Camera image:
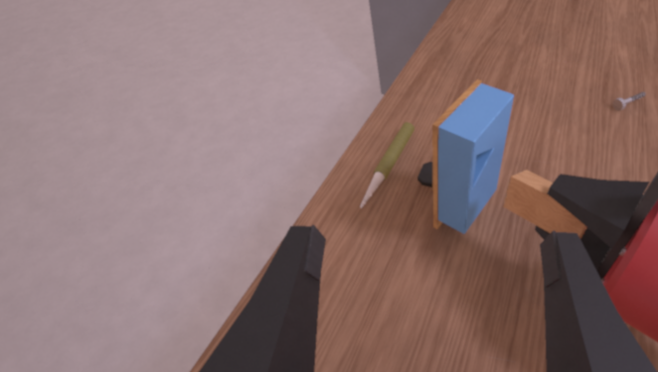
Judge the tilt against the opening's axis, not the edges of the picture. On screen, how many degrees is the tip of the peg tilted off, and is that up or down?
3.3°, up
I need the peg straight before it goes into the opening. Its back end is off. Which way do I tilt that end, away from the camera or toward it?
Away from the camera.
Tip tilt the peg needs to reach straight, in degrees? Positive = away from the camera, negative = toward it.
-2.4°
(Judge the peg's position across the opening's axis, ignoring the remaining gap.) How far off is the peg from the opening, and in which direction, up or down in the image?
3.7 mm down
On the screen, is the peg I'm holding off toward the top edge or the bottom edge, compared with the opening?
bottom
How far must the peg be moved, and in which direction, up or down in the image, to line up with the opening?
3.7 mm up
